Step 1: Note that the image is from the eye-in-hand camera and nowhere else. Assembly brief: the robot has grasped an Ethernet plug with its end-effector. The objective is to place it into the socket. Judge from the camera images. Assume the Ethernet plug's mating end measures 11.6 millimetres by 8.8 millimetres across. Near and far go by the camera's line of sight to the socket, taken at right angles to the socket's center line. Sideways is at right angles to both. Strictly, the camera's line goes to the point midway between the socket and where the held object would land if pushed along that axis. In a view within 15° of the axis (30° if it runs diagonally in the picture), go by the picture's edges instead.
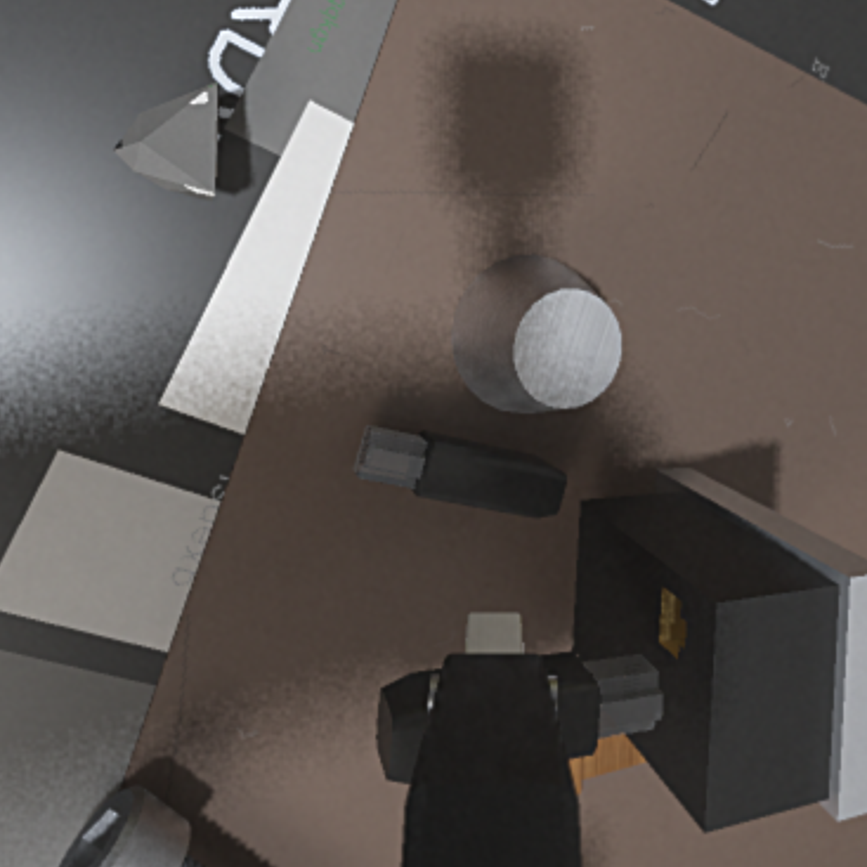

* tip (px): (648, 690)
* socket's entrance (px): (670, 622)
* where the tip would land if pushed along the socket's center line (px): (682, 684)
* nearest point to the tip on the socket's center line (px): (637, 627)
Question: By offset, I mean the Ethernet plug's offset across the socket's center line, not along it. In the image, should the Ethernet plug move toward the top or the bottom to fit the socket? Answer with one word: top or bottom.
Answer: top
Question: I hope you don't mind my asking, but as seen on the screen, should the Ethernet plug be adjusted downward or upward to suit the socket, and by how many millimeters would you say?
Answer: Upward, 11.6 mm
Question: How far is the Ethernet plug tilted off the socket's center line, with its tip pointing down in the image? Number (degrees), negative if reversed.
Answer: 1
